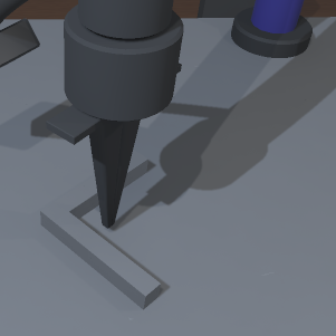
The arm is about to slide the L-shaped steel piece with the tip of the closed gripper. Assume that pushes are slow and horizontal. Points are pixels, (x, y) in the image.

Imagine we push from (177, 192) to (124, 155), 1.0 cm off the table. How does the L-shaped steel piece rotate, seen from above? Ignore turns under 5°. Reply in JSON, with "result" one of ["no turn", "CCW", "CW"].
{"result": "CCW"}

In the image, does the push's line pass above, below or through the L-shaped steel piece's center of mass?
Above it

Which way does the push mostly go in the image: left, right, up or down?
left
